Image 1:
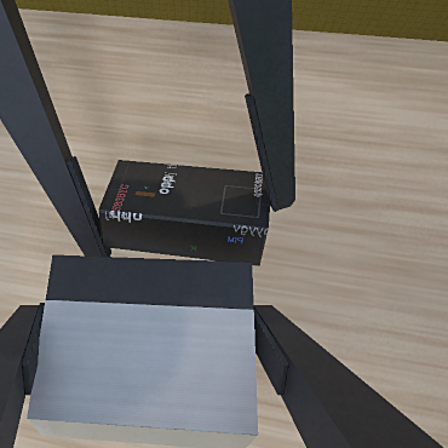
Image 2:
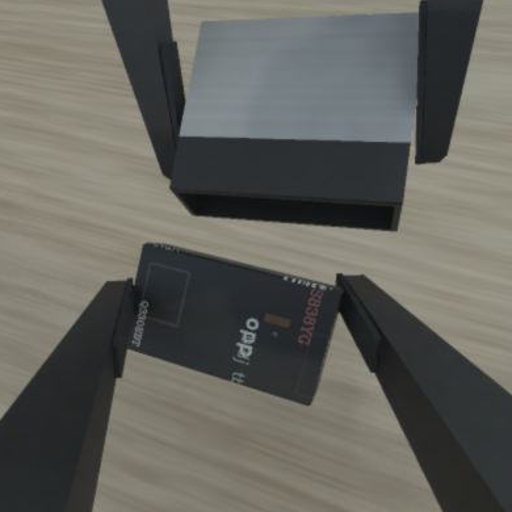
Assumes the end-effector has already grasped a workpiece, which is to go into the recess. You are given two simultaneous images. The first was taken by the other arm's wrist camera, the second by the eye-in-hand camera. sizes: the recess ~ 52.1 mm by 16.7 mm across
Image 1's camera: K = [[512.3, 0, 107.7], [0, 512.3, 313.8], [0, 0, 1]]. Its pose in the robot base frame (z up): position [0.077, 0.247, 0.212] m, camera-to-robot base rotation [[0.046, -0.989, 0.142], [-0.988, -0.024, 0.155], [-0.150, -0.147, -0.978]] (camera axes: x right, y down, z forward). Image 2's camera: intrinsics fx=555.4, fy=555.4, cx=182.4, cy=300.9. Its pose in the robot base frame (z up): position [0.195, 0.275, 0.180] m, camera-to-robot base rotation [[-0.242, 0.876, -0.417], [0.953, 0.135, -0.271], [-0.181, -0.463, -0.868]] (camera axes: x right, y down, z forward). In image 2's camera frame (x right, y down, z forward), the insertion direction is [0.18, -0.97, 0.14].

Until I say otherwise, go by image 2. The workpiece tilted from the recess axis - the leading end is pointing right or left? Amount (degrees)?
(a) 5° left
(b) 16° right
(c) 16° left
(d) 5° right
d
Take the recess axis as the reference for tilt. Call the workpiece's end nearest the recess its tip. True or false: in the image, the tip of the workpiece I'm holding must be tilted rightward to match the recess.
False
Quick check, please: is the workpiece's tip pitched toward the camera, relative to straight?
Yes
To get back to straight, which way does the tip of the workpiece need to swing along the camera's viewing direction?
Away from the camera
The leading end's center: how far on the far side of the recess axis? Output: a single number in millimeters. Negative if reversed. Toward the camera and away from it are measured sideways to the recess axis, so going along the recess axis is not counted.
3.7
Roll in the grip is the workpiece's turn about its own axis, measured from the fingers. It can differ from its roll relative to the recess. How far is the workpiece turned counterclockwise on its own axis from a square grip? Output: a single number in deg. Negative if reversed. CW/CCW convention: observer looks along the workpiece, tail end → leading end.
18
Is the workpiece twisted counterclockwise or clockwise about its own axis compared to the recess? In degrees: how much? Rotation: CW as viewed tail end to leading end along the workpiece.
2° clockwise
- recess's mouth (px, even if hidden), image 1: (150, 275)
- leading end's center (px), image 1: (179, 239)
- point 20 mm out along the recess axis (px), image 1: (153, 219)
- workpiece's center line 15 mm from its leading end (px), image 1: (186, 209)
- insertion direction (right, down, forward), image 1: [-0.09, 0.90, -0.42]
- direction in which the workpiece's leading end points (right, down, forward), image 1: [-0.24, 0.75, -0.62]
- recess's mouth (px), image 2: (283, 211)
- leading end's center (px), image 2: (244, 264)
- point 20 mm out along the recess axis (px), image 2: (271, 288)
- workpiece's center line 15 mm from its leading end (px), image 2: (230, 320)
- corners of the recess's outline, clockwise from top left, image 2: (176, 192), (394, 206), (391, 229), (195, 214)
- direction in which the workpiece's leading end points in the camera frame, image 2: [0.22, -0.96, -0.15]
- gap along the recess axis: 14.3 mm
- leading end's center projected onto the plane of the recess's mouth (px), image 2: (253, 211)
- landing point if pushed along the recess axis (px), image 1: (177, 280)
